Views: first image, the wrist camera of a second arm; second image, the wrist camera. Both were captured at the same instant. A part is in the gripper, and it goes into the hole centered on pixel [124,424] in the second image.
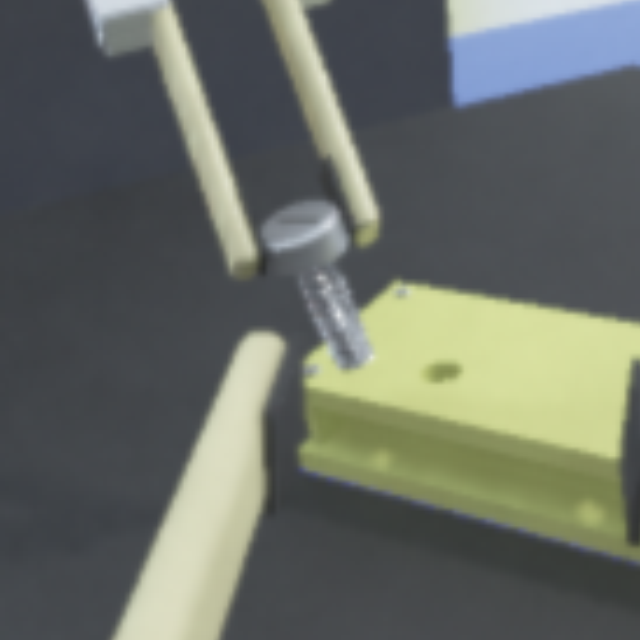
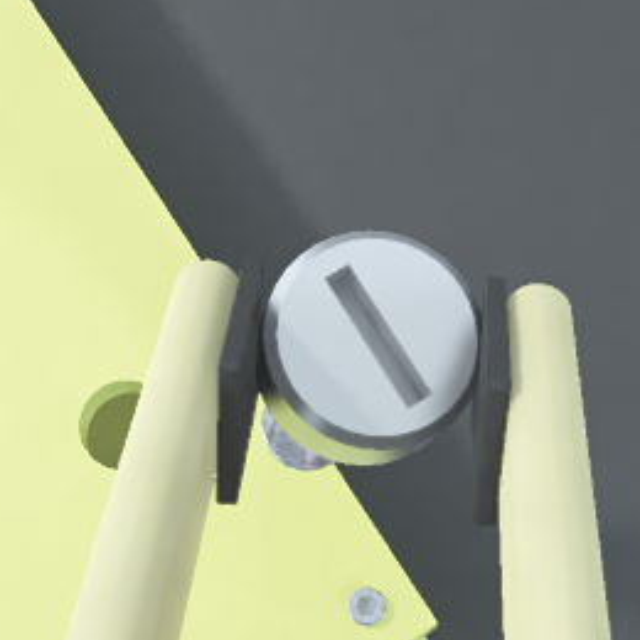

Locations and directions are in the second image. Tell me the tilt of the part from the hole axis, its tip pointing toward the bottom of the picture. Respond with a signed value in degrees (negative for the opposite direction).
-1
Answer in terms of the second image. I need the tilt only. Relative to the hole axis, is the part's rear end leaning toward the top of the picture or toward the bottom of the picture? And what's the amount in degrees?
Down, 1 degree
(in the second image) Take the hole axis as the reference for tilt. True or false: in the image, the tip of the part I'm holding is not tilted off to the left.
False
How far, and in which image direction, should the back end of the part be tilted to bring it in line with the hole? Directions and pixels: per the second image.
10° to the left
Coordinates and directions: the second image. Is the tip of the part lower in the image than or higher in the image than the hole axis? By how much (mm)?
Lower, 3 mm
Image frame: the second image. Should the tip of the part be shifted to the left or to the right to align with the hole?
Left
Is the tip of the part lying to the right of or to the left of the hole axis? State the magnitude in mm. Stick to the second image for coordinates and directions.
Right, 20 mm
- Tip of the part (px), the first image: (354, 359)
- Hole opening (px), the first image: (441, 372)
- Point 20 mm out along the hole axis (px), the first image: (430, 300)
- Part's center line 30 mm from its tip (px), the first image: (310, 254)
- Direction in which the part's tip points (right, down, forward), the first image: [0.31, 0.78, 0.55]
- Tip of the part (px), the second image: (306, 426)
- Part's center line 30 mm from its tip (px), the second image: (358, 360)
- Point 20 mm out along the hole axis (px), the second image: (100, 381)
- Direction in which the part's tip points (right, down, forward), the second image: [-0.14, 0.25, 0.96]
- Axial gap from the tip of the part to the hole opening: 10 mm
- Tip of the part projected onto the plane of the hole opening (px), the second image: (308, 446)
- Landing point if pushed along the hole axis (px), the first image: (362, 395)
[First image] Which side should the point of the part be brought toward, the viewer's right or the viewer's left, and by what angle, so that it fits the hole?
The viewer's left, 10°
